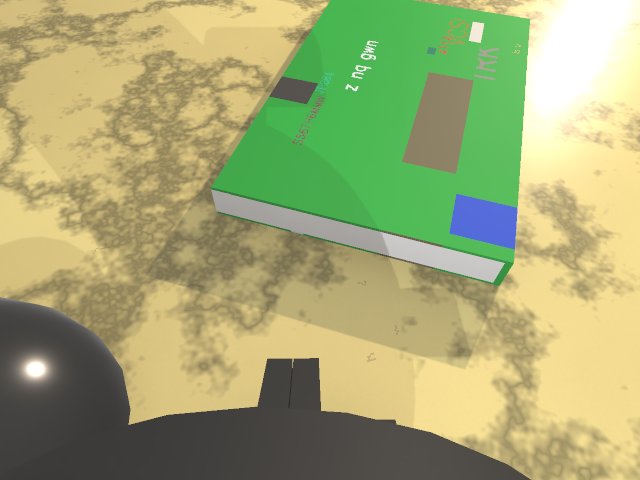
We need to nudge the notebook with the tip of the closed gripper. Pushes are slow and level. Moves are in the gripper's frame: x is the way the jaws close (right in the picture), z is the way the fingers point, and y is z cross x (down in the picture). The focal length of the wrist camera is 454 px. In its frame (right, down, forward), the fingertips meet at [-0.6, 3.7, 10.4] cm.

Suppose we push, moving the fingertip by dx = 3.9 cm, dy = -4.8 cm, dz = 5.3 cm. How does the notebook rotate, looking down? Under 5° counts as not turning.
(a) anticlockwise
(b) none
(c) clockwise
a
